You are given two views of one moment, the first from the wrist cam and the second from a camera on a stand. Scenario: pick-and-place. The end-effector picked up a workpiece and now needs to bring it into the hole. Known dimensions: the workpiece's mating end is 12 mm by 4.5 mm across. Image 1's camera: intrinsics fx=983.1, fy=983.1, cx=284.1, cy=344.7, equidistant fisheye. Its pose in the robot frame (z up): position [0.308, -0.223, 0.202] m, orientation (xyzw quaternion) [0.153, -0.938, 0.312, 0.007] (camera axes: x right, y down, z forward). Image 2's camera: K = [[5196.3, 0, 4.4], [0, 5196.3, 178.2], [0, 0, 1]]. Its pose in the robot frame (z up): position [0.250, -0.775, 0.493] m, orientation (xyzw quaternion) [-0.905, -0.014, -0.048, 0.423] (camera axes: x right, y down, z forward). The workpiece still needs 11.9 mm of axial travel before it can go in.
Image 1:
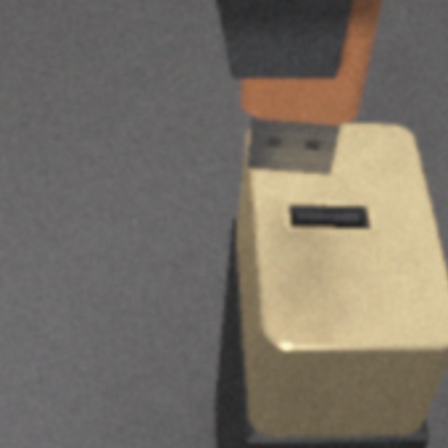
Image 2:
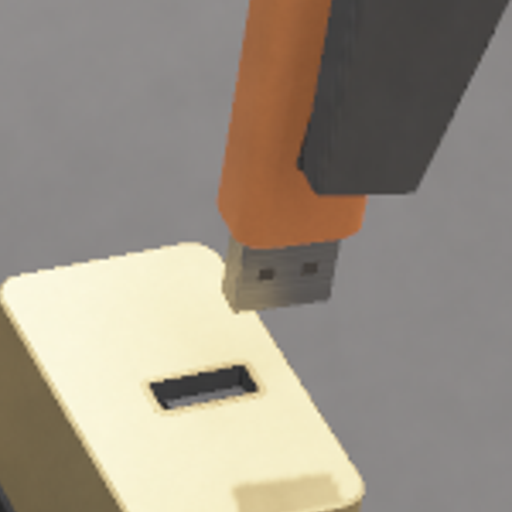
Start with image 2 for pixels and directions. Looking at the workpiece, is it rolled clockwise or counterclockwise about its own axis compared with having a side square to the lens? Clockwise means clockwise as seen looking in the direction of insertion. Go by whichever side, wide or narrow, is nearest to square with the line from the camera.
counterclockwise
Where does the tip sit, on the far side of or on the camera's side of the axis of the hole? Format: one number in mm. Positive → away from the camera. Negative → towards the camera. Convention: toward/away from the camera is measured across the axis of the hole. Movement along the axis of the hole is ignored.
+4.4
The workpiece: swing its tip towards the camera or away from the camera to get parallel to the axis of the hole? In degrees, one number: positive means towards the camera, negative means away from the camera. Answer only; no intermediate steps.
0.0
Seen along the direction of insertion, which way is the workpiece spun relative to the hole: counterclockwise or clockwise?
It's spun clockwise.
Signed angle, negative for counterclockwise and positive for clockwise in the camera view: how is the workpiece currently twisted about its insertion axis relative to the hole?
4.6°
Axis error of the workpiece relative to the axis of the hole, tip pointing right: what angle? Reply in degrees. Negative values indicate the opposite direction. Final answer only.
0.0
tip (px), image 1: (289, 162)
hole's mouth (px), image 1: (329, 216)
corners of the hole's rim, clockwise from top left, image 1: (288, 204), (367, 206), (371, 229), (290, 228)
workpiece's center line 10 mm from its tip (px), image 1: (297, 109)
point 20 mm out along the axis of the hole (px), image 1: (350, 119)
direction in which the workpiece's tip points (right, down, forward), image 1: [-0.11, 0.58, 0.81]
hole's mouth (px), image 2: (203, 387)
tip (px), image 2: (274, 296)
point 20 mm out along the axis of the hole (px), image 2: (225, 257)
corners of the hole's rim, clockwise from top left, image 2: (145, 383), (243, 363), (261, 391), (162, 411)
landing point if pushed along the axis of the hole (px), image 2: (261, 372)
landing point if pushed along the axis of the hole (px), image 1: (280, 218)
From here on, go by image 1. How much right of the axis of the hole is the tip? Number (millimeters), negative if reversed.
-7.4
